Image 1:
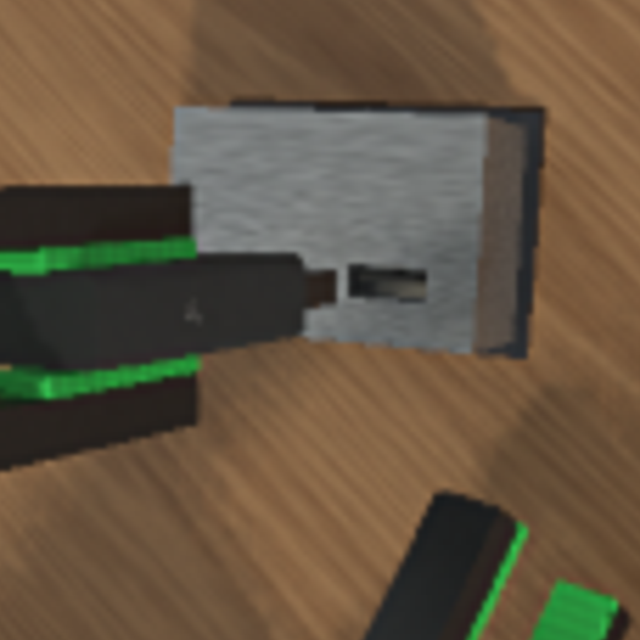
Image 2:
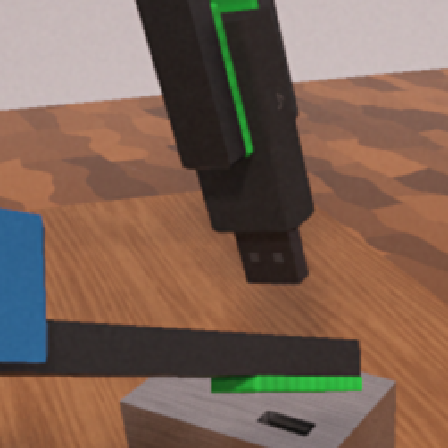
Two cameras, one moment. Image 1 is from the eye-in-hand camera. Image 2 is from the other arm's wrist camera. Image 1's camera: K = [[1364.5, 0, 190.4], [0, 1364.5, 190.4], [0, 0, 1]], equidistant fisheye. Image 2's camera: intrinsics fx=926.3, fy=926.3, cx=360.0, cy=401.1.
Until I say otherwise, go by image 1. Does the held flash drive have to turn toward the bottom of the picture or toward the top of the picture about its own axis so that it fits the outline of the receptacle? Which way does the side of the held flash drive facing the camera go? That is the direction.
down
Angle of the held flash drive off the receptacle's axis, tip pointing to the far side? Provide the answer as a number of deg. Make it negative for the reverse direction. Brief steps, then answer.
Tip at (297, 286)
30 mm back along its center line: (149, 305)
If it were straight, that would be at (187, 295)
The difference has a component of 41.5 px to the far side
At about 8.05 px/mm, that's 41.5 / 8.05 = 5.2 mm
Its back end leans asin(5.2 / 30) = 10° that way, so its tip points to the near side
So: -10
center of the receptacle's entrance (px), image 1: (386, 283)
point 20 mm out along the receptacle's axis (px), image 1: (338, 288)
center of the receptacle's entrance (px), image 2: (286, 423)
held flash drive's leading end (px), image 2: (278, 279)
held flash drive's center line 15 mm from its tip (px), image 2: (260, 207)
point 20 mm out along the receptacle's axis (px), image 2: (281, 342)
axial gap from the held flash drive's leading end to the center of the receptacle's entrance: 33.8 mm
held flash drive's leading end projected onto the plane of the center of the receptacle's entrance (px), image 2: (287, 420)
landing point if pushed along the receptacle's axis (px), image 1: (385, 278)
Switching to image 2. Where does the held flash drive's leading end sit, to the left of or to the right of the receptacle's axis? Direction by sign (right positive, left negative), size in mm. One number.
0.2
